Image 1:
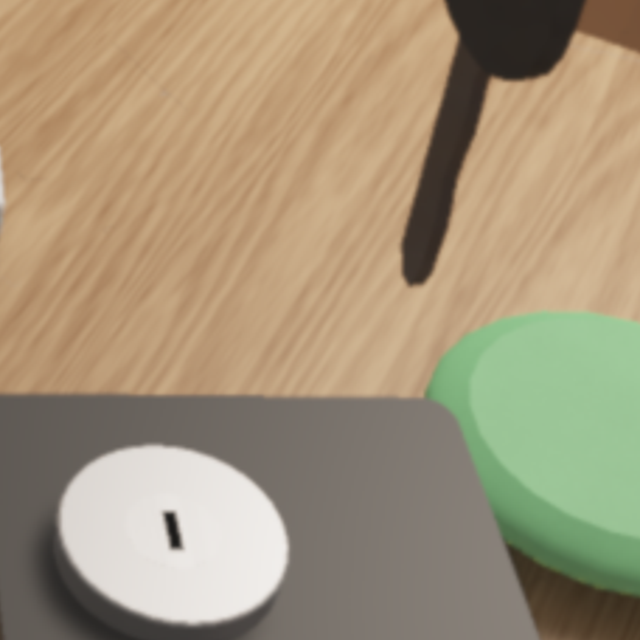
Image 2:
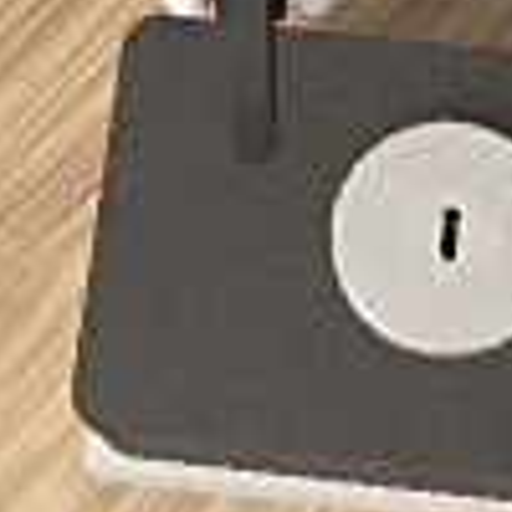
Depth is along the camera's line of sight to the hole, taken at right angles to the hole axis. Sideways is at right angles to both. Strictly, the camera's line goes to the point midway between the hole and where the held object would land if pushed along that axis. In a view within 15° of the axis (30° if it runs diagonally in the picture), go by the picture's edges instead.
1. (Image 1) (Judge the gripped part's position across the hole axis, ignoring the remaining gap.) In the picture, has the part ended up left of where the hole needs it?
No

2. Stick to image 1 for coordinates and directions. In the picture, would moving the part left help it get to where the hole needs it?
Yes

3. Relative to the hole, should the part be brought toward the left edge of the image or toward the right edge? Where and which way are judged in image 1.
It should be brought toward the left edge.

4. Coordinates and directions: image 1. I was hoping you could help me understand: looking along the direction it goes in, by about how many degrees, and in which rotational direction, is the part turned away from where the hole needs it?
6.6° counterclockwise

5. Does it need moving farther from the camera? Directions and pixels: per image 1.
No.

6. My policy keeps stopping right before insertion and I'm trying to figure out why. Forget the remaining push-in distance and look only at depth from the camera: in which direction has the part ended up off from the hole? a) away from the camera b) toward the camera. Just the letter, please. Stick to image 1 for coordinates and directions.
a

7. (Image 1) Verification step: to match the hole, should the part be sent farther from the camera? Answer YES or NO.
NO
